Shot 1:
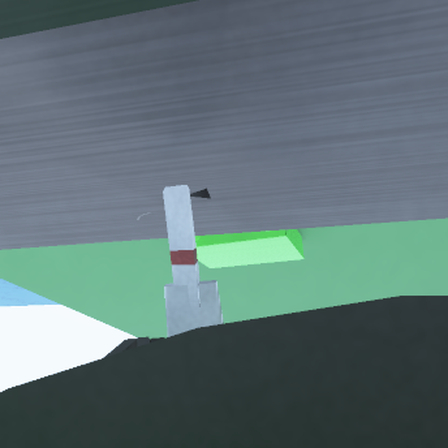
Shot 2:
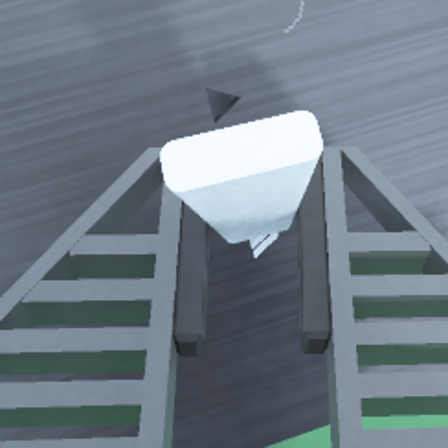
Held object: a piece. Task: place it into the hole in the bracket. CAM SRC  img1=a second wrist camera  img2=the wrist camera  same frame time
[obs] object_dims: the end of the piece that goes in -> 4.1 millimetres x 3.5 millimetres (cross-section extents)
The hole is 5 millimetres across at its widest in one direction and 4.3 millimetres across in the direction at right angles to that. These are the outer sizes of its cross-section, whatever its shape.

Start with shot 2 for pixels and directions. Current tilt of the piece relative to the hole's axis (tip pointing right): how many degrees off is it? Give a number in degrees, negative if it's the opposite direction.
7
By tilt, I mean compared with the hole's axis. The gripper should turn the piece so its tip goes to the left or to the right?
So the tip goes to the left.
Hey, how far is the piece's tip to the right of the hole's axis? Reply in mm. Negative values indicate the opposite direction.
5
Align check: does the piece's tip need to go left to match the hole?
Yes
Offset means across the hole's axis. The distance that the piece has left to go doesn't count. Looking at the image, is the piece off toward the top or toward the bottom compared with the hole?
It's off toward the bottom of the image.
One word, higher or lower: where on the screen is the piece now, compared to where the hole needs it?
lower
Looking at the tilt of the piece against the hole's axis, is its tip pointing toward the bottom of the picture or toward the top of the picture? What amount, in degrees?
Down, 22 deg
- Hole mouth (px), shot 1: (200,194)
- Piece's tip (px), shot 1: (178,185)
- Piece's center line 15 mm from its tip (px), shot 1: (191,292)
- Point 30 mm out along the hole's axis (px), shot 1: (208,377)
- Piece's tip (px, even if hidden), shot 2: (260,241)
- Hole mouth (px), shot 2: (220,102)
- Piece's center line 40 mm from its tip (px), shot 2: (248,179)
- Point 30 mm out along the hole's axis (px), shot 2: (235,127)
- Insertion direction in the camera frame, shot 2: [-0.17, -0.02, 0.98]
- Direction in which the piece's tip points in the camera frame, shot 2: [-0.04, 0.35, 0.94]
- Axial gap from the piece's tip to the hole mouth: 6 mm
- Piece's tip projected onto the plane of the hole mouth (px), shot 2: (256,230)
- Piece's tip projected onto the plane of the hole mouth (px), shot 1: (178,149)
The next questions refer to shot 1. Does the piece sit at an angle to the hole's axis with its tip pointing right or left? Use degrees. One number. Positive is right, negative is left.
-5
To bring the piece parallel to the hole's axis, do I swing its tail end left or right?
Left
